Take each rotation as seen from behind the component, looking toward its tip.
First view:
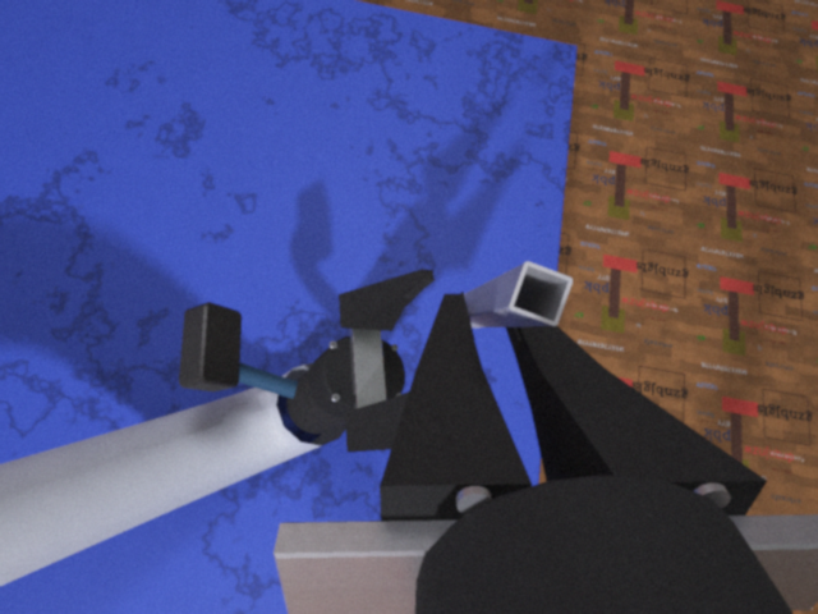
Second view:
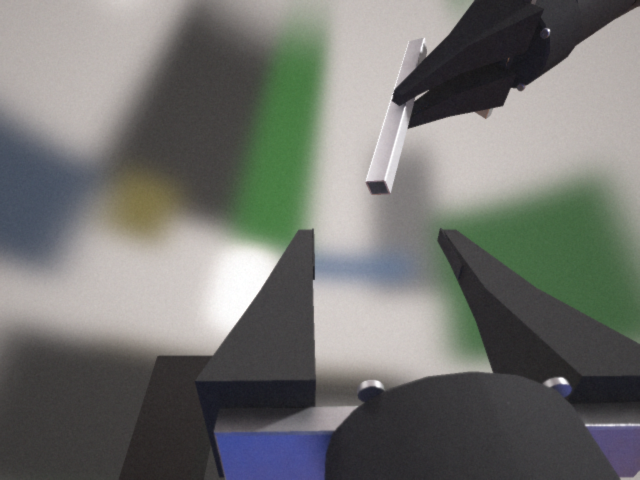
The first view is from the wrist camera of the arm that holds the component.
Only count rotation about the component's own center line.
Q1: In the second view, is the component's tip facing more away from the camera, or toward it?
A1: toward

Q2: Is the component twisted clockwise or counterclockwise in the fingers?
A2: clockwise

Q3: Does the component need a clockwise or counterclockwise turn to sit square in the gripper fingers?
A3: counterclockwise
